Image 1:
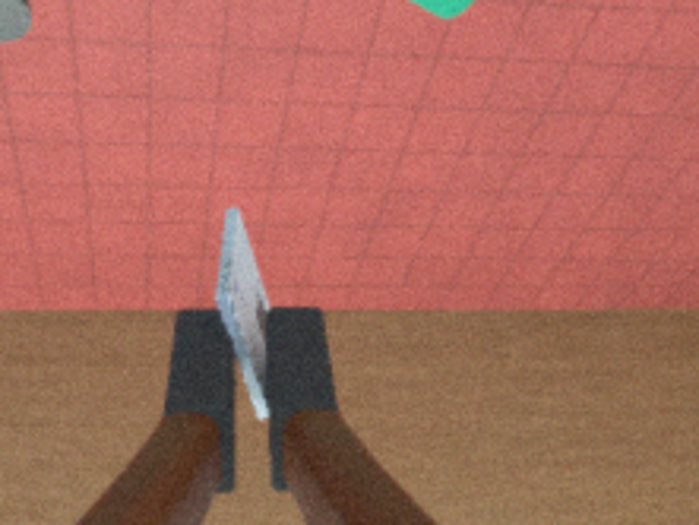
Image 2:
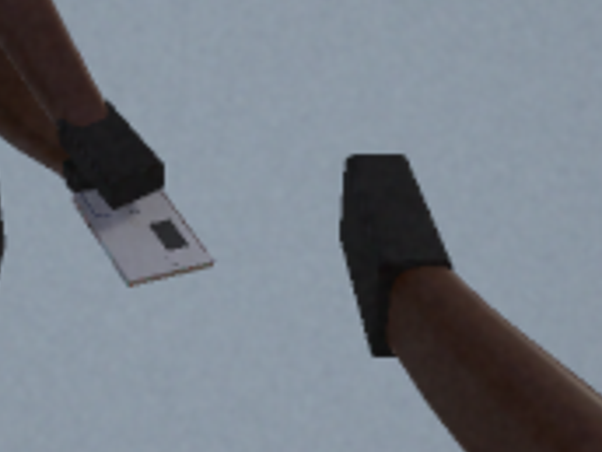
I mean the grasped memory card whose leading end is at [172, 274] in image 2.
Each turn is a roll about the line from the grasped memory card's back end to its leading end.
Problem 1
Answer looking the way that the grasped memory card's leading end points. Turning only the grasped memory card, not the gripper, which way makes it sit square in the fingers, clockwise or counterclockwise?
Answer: Clockwise
